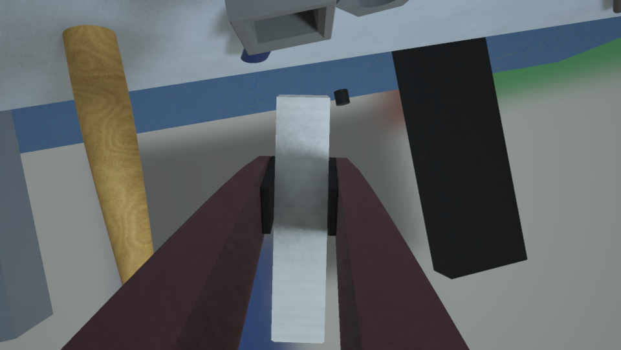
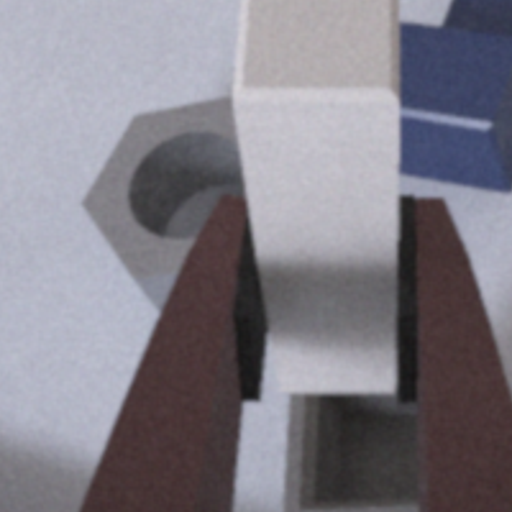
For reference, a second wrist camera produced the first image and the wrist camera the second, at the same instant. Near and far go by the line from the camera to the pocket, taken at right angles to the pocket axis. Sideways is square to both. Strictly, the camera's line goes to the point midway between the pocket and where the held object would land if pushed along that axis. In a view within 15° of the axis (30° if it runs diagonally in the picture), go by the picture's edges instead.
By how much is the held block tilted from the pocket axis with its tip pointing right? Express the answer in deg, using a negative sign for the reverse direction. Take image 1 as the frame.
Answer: 12.5

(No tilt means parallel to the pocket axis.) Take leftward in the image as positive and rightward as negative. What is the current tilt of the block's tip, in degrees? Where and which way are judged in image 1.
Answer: -12.5°

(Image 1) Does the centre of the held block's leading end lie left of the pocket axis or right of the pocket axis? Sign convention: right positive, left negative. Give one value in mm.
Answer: 1.2

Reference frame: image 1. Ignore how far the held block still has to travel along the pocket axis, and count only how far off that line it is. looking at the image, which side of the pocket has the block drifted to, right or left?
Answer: right

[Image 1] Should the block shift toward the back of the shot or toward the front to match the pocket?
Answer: Toward the front

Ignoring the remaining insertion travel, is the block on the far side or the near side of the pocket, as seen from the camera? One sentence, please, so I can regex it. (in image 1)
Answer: It is on the far side.

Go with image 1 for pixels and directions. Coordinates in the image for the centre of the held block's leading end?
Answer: (304, 99)

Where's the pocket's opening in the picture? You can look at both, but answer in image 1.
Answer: (286, 31)

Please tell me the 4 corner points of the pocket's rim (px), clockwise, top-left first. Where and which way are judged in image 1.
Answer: (248, 25), (319, 10), (318, 37), (259, 49)

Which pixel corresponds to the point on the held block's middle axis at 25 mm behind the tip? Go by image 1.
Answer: (302, 185)

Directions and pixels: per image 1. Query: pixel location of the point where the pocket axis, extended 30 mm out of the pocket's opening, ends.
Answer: (308, 140)

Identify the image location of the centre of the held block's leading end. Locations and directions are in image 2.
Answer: (338, 345)

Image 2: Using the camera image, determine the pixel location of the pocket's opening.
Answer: (376, 436)

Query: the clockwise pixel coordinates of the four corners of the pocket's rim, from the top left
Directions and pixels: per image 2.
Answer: (316, 382), (441, 374), (441, 492), (310, 498)

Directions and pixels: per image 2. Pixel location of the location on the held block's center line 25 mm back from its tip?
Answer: (332, 256)

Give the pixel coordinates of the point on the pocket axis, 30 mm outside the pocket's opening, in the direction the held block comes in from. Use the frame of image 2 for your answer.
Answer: (321, 350)

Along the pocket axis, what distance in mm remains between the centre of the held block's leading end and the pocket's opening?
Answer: 17.6 mm

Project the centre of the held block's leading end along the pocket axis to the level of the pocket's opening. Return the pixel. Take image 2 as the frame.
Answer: (369, 395)

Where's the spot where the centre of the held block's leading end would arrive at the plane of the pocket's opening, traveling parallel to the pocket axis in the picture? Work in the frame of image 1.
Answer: (292, 39)

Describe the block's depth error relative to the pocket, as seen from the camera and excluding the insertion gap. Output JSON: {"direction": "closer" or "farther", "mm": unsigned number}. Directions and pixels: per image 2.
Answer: {"direction": "farther", "mm": 6.2}

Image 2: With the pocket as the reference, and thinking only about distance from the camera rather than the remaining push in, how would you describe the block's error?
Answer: Further from the camera than the target

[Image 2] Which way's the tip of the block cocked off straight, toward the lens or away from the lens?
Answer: Away
